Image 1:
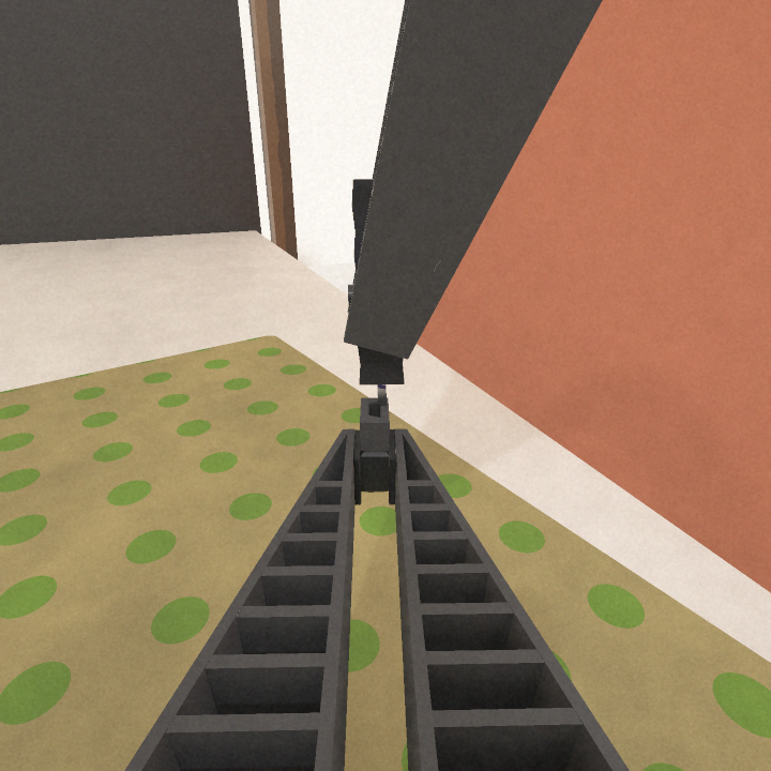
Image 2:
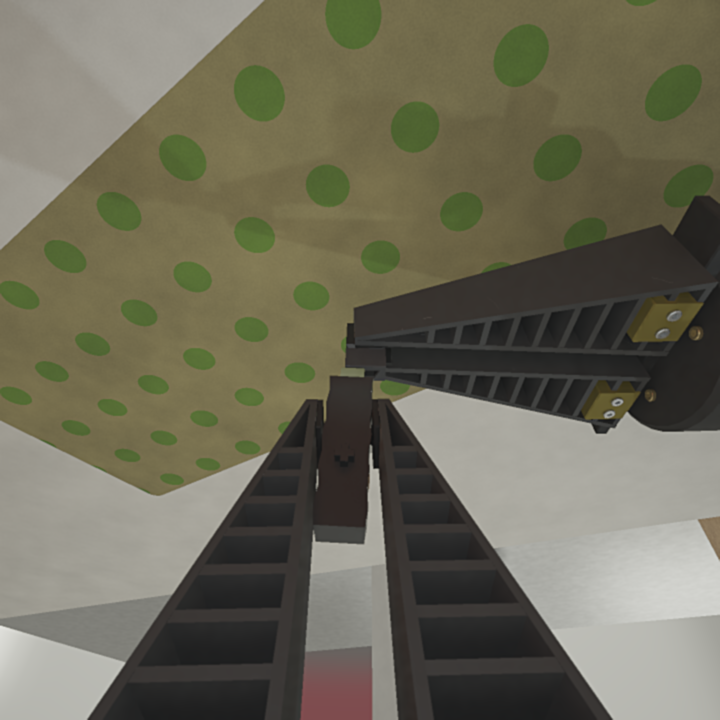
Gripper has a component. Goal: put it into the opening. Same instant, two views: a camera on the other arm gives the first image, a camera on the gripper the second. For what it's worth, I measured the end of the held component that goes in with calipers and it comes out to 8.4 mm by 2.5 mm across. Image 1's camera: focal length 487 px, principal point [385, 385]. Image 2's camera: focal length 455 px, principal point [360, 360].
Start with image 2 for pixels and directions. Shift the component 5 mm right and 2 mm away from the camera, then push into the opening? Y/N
No. Tilt the component's tail end 2.2° right, pivoting on its tip. Then make that move, and push it straight in.

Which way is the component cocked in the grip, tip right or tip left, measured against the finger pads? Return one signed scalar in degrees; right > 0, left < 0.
4.1
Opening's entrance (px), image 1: [374, 408]
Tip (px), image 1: [382, 400]
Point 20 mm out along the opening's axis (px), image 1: [374, 343]
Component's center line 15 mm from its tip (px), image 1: [381, 352]
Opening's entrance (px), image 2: [365, 374]
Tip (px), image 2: [352, 370]
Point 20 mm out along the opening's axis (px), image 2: [365, 417]
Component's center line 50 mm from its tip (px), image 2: [342, 498]
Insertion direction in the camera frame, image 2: [0.01, -0.72, 0.70]
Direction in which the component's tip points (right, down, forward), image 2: [0.05, -0.73, 0.68]
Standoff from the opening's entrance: 0 mm
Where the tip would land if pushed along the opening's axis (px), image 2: [352, 369]
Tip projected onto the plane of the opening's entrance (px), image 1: [382, 401]

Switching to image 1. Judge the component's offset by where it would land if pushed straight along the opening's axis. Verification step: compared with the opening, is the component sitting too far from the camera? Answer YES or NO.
YES
